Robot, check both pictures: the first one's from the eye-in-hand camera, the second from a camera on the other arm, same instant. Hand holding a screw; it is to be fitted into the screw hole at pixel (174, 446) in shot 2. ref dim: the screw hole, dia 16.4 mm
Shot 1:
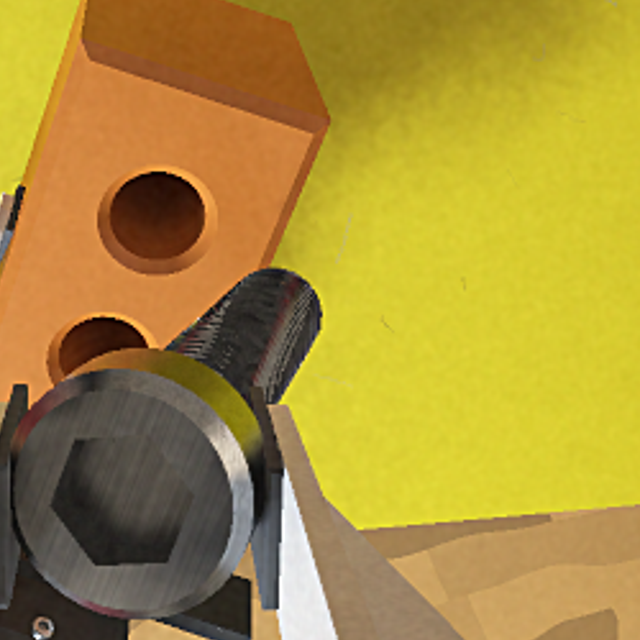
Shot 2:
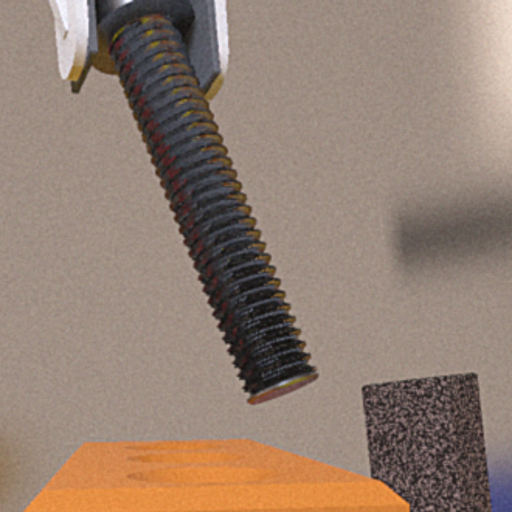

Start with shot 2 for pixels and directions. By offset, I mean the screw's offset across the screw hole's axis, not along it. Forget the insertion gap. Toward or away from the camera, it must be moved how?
Away from the camera
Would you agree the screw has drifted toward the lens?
Yes
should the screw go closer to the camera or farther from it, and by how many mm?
farther from the camera, 1.7 mm
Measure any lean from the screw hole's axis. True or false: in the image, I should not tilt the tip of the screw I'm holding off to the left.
False
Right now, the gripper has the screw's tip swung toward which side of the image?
Right
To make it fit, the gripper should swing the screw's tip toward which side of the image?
Left
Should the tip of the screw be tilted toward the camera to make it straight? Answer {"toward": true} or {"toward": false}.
{"toward": false}
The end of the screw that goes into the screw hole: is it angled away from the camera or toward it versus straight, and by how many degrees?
Toward the camera, 7.7°
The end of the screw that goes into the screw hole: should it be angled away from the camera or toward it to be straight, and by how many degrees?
Away from the camera, 7.7°
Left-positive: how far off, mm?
-22.5 mm
